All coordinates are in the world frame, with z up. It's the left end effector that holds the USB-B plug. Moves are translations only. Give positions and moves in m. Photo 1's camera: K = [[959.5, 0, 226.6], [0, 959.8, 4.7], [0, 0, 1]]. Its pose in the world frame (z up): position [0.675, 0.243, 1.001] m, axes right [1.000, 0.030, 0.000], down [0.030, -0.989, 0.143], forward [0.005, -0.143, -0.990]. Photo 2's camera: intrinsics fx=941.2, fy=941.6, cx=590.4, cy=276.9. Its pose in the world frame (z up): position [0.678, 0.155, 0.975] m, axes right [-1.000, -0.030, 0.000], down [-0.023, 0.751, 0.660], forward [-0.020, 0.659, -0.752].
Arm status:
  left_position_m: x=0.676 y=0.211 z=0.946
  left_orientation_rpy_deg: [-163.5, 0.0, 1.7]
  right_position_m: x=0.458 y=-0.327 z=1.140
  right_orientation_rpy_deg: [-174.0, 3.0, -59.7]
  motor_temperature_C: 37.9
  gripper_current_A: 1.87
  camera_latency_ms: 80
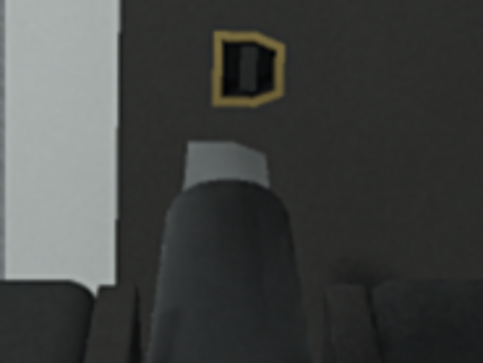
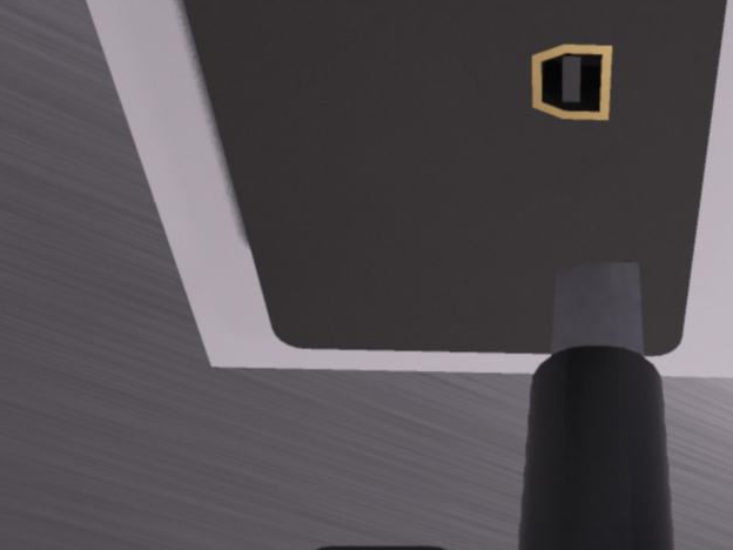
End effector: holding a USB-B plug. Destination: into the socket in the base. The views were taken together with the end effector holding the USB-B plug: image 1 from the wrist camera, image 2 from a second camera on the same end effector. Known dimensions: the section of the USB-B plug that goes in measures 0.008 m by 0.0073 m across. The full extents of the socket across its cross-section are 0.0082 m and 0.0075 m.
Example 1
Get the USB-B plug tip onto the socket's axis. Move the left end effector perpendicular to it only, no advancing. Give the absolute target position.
x=0.679 y=0.213 z=0.946

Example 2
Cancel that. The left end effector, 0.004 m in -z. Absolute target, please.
x=0.676 y=0.211 z=0.942
